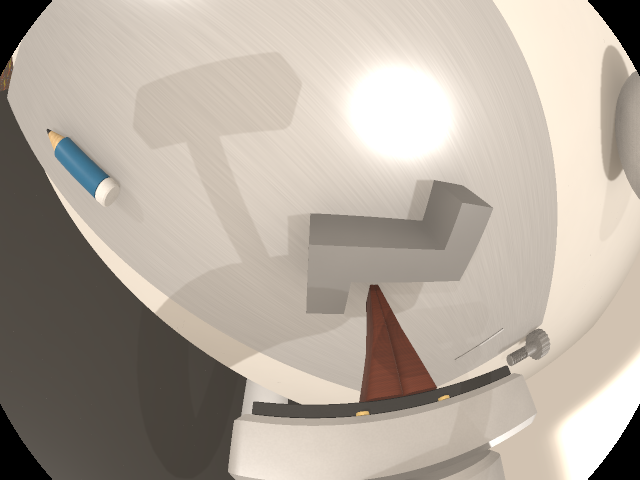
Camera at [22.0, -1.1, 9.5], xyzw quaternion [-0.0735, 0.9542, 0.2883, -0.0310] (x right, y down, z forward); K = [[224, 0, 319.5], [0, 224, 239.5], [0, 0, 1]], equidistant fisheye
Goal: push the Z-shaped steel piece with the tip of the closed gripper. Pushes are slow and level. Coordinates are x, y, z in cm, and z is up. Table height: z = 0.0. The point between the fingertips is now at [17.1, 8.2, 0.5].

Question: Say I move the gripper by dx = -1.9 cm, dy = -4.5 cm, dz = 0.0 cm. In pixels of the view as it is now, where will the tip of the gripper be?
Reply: [429, 235]

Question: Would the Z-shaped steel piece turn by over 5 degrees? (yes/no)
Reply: yes
